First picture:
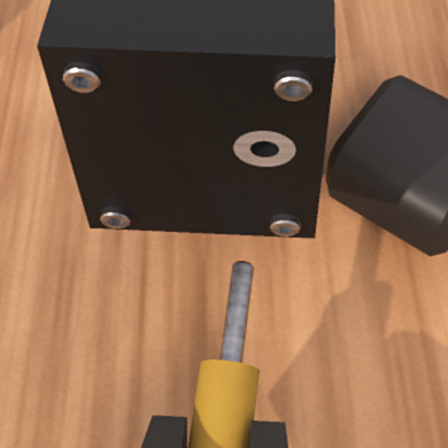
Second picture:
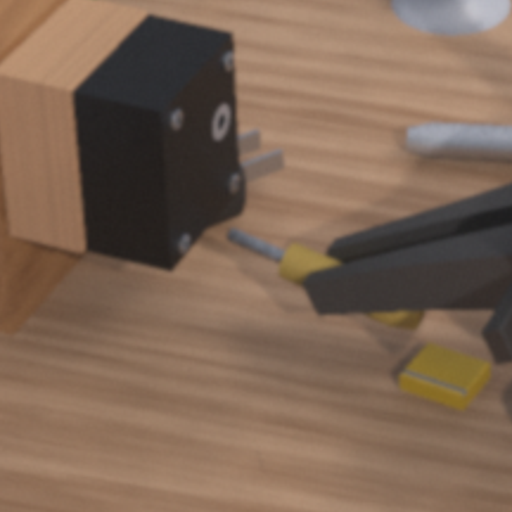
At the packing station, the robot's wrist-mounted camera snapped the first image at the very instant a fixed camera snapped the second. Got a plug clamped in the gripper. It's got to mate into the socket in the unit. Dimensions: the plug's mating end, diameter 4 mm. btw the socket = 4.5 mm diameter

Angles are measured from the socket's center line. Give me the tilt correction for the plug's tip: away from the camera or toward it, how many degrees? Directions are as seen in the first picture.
Away from the camera, 10°
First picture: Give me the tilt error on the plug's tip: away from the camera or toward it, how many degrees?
Toward the camera, 10°
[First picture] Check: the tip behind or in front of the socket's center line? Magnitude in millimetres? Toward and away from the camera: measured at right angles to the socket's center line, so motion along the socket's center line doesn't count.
behind, 33 mm
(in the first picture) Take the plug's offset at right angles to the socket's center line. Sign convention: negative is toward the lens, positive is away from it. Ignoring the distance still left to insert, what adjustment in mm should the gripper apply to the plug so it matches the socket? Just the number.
-33
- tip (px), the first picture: (243, 263)
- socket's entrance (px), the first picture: (264, 149)
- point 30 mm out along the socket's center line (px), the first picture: (255, 341)
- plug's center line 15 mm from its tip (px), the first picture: (232, 348)
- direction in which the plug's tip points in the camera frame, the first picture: [0.12, -0.83, 0.54]
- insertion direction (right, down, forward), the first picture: [0.05, -0.74, 0.67]
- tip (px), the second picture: (228, 233)
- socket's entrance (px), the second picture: (221, 121)
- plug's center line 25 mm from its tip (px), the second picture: (310, 270)
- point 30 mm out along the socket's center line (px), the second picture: (327, 146)
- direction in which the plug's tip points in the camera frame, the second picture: [-0.91, -0.38, 0.19]
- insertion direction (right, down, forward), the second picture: [-0.95, -0.21, 0.22]
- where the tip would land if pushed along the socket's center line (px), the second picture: (220, 231)
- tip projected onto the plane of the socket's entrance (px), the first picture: (244, 251)
